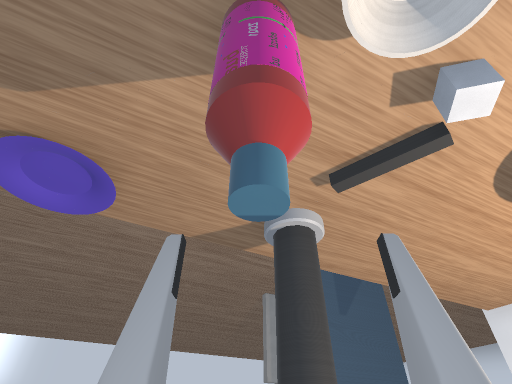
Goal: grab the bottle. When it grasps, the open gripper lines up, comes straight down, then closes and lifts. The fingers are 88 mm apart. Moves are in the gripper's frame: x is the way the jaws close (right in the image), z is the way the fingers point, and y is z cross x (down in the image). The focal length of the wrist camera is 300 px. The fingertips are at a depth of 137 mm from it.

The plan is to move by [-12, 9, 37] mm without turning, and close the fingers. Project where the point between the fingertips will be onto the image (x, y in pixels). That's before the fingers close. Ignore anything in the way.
[255, 187]

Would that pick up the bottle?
No.

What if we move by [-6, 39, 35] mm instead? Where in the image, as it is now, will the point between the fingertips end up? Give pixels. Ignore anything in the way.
[265, 220]

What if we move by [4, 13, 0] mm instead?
[288, 250]

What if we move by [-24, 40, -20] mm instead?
[233, 311]

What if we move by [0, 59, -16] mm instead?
[277, 314]
